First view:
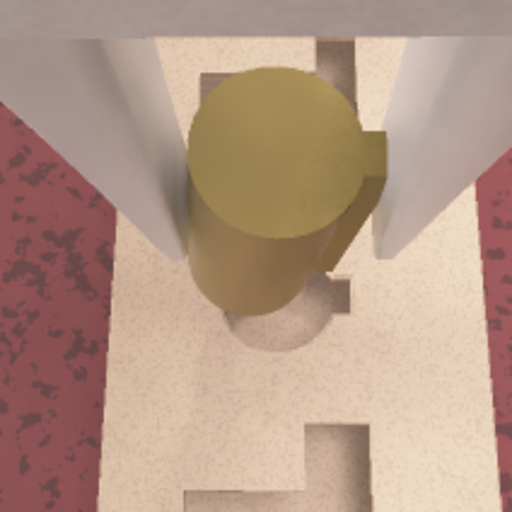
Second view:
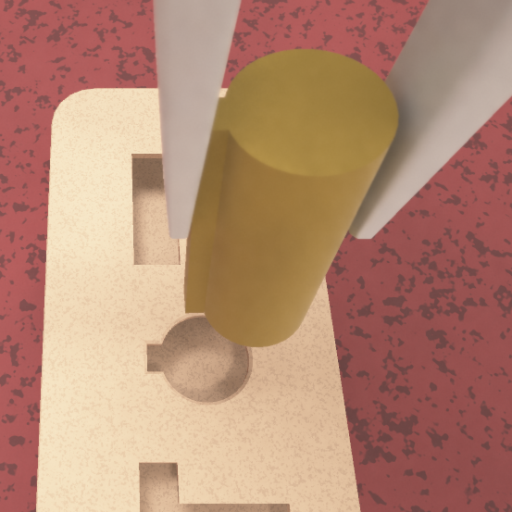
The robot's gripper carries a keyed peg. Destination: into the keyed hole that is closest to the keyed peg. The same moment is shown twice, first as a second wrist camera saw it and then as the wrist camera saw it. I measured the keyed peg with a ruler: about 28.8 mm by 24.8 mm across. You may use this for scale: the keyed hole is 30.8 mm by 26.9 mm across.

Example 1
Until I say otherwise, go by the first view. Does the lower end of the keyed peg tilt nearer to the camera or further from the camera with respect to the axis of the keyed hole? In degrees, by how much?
further, 7 deg
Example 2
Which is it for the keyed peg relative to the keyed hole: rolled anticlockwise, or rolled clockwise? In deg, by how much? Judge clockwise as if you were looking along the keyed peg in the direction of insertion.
0 deg
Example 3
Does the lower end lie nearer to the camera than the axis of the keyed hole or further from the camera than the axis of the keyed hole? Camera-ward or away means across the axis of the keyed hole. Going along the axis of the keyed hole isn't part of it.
nearer
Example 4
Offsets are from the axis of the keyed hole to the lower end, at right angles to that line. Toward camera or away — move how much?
4 mm away from the camera.
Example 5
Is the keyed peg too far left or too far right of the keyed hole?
left
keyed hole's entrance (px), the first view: (278, 295)
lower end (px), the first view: (250, 254)
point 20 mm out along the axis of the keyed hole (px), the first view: (277, 268)
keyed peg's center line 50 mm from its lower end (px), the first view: (269, 181)
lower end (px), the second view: (253, 298)
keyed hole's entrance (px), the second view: (205, 356)
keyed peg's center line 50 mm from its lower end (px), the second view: (291, 169)
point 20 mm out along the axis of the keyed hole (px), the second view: (216, 338)
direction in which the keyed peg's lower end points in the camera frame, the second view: [0.09, 0.48, 0.87]
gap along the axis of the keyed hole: 41 mm
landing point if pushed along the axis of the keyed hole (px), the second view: (222, 344)
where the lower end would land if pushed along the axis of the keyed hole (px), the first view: (255, 311)
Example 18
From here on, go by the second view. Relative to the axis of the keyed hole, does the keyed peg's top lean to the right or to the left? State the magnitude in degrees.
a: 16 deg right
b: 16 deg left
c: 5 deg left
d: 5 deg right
c
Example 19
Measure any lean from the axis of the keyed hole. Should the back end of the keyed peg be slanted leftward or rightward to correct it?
It should be slanted rightward.
